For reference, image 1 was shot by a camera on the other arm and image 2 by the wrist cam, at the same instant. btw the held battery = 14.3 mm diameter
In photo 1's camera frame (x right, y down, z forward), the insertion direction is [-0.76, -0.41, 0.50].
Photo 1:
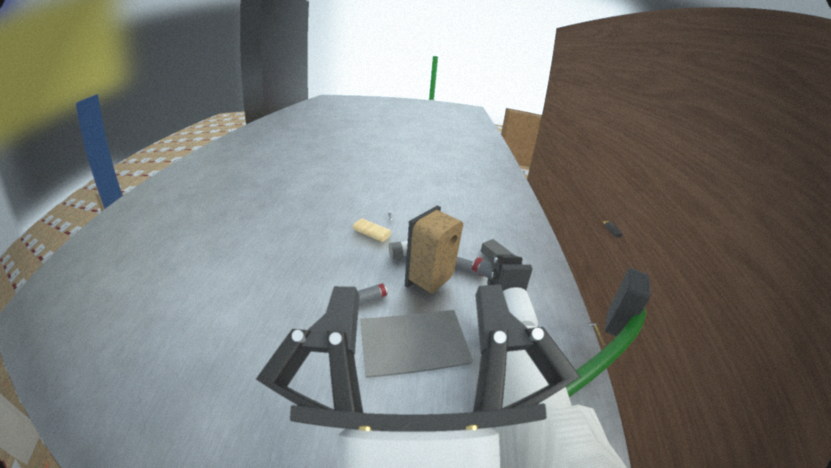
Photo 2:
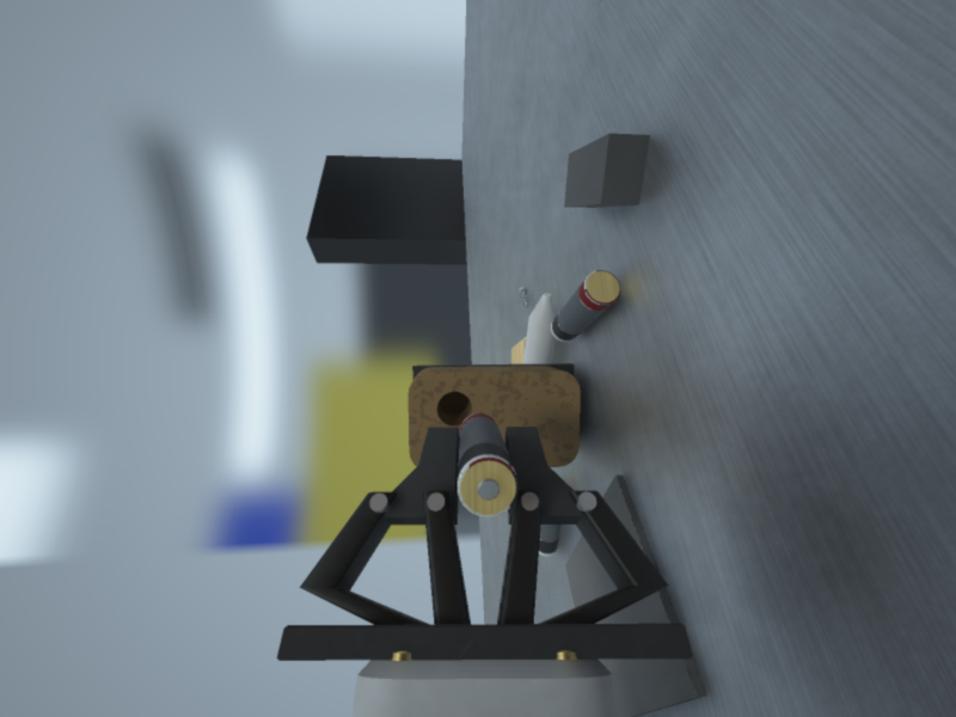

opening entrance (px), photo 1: (452, 241)
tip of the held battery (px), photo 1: (475, 263)
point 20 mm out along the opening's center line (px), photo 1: (469, 250)
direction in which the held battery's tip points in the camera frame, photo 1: [-0.77, -0.37, 0.52]
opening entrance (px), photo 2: (454, 408)
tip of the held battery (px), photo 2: (479, 432)
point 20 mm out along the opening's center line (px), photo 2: (455, 419)
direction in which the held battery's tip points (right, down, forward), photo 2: [-0.04, -0.06, 1.00]
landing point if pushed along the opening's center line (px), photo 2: (473, 414)
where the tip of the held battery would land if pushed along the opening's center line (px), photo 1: (449, 249)
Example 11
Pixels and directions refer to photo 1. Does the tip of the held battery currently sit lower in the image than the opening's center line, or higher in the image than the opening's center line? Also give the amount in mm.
lower, 8.4 mm
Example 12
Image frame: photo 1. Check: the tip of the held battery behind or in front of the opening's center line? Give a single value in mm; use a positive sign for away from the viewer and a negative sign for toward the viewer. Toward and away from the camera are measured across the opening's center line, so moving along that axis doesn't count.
3.1
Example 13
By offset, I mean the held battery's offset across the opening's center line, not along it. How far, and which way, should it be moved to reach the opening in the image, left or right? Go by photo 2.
8.4 mm left
